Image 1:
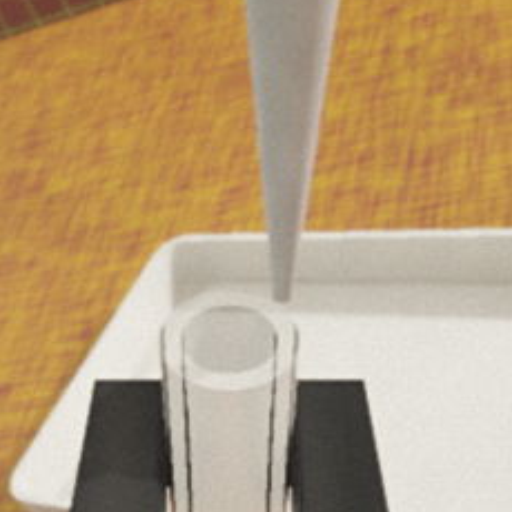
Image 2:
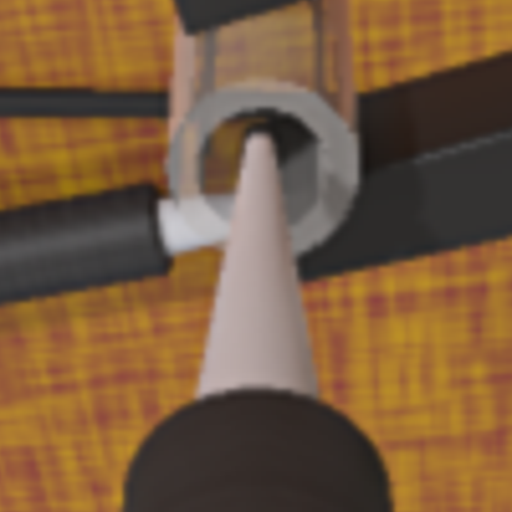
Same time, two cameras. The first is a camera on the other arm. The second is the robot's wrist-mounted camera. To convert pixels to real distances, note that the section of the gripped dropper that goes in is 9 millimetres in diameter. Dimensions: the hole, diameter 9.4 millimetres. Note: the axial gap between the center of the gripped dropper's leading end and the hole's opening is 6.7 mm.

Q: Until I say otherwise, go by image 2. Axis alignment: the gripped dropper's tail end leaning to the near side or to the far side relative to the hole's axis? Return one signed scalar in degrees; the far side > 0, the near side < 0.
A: 0.8
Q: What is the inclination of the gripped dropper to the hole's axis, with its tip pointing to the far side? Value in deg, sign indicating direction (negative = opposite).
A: -0.8
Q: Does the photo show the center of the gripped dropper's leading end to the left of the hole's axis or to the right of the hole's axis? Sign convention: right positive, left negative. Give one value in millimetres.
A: -0.2
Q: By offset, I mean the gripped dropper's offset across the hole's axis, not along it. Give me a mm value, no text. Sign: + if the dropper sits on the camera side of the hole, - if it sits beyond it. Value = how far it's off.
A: 5.0
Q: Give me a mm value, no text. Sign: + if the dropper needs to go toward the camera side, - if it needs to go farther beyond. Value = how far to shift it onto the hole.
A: -5.0
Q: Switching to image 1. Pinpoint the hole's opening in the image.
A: [229, 338]
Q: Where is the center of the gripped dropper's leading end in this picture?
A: [282, 296]
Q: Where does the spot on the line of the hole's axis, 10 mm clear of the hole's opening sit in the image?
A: [229, 259]
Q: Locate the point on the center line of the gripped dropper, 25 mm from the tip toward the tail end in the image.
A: [290, 46]
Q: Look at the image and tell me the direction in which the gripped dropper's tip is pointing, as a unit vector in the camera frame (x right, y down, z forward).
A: [0.01, 0.63, 0.77]
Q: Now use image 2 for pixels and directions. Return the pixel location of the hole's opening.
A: [263, 171]
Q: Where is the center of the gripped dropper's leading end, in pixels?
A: [259, 146]
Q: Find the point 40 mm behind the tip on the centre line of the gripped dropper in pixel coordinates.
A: [257, 475]
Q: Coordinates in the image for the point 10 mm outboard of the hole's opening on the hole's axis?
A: [262, 238]
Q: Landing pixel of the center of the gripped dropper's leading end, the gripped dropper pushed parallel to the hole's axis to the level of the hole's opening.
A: [260, 103]
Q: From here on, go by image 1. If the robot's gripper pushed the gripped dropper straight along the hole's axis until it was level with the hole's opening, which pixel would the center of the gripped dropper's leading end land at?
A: [280, 348]
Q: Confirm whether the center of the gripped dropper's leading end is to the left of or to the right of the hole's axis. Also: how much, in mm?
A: right, 4.9 mm
